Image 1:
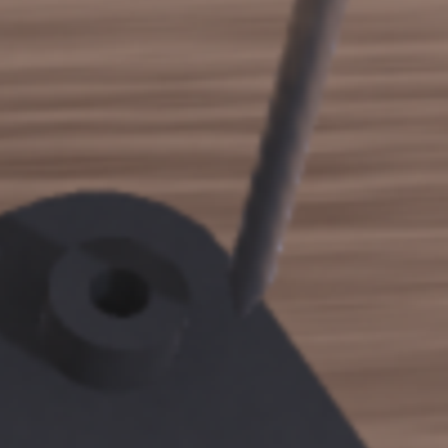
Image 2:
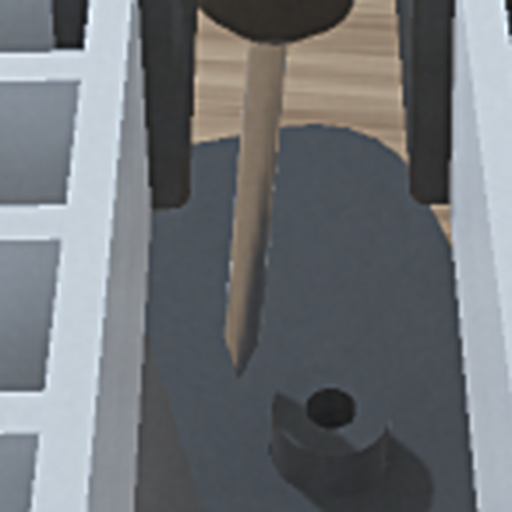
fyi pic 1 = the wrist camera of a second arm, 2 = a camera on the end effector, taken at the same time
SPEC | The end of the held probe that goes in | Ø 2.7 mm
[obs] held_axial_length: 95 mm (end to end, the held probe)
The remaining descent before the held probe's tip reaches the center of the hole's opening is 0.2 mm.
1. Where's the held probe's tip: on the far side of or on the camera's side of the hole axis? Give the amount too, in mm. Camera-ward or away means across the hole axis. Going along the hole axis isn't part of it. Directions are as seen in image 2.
Far side, 2.8 mm

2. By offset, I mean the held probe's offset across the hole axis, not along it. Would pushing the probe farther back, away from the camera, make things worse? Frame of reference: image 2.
Yes

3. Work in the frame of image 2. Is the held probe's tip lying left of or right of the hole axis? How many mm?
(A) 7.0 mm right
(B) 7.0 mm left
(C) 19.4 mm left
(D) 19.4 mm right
B

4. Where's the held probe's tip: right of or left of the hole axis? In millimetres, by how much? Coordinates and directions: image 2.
Left, 7.0 mm

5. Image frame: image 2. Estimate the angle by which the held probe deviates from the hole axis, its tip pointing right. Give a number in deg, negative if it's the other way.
-3

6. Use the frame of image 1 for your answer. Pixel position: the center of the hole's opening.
[119, 292]

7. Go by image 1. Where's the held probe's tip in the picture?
[239, 317]

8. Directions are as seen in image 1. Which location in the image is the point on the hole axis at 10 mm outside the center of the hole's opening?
[147, 187]

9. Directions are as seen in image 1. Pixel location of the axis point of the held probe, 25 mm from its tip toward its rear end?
[311, 36]

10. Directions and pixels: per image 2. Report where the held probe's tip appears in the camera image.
[239, 375]

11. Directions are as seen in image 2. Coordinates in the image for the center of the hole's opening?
[331, 408]

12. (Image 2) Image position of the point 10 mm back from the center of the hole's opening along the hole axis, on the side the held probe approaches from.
[335, 310]

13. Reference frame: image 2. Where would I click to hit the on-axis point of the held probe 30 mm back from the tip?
[266, 65]

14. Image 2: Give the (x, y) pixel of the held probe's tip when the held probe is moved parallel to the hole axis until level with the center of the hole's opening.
[239, 376]

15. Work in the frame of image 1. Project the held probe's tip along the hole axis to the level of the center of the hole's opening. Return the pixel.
[239, 319]

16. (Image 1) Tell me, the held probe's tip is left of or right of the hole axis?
Right
